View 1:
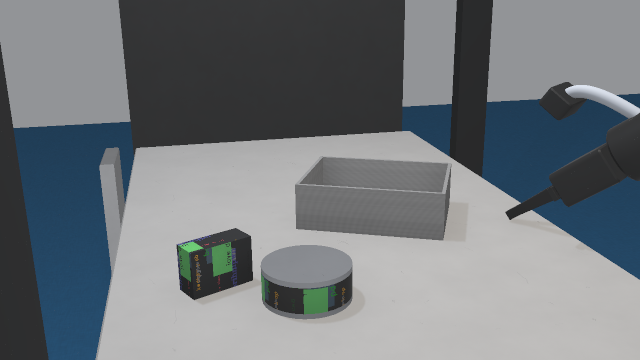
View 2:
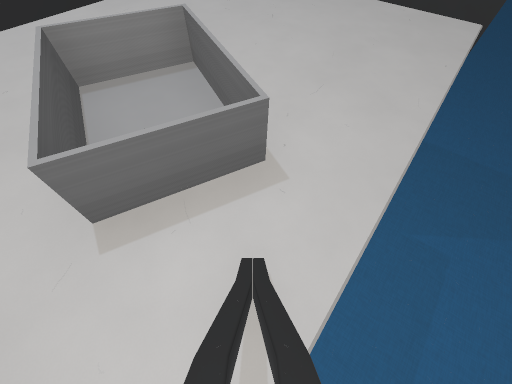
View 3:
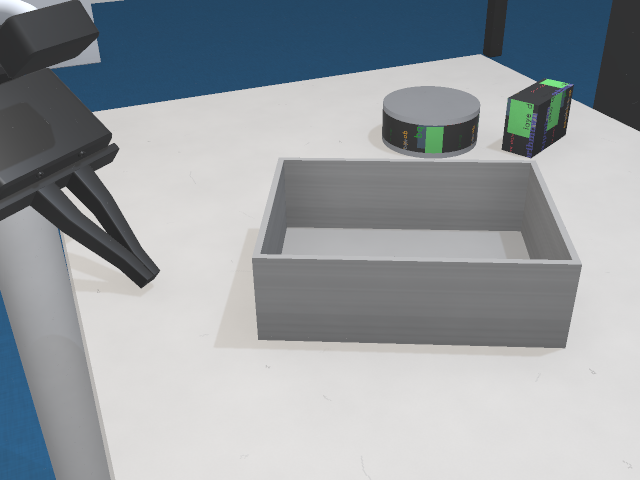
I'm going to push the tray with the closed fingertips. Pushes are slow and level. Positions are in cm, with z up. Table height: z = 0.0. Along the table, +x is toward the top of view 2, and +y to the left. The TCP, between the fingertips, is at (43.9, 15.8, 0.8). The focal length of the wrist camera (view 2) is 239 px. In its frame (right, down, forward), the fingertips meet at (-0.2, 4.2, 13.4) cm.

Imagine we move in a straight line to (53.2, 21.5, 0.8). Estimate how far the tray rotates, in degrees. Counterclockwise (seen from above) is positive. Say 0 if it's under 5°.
0
